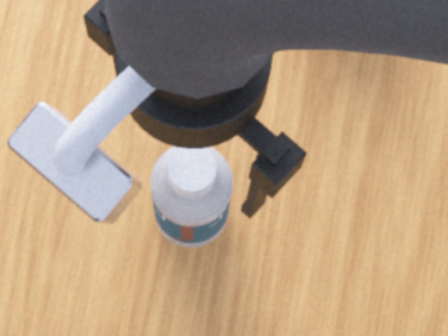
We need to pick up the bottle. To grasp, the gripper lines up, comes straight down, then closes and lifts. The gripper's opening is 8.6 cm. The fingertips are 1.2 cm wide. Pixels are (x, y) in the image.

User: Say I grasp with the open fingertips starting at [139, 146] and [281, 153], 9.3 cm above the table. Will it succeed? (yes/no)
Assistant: no
